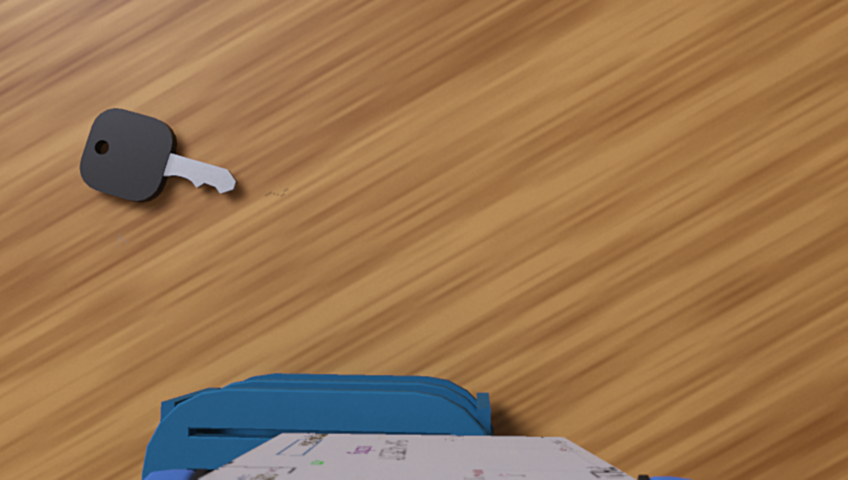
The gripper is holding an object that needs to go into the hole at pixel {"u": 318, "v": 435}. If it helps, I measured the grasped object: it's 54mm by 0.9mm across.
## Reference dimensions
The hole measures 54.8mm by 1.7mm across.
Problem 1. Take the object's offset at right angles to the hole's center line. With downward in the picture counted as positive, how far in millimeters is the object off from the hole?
-2 mm
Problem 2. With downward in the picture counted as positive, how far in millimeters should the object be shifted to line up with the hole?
+2 mm
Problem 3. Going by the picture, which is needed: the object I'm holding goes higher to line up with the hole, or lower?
lower
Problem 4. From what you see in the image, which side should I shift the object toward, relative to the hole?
The left
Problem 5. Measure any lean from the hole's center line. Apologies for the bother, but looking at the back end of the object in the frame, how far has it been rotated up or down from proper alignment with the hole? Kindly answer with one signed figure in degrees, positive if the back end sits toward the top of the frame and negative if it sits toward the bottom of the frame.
+4°
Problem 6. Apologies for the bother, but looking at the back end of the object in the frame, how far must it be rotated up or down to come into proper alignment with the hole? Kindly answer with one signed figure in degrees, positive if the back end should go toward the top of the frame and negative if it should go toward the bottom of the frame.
-4°
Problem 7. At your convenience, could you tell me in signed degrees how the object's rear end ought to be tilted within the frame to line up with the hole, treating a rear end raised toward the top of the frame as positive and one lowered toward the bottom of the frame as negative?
-4°
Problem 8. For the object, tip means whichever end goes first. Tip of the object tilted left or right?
Left
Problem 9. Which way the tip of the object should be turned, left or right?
It should be turned to the right.
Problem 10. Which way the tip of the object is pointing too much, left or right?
It points too much to the left.
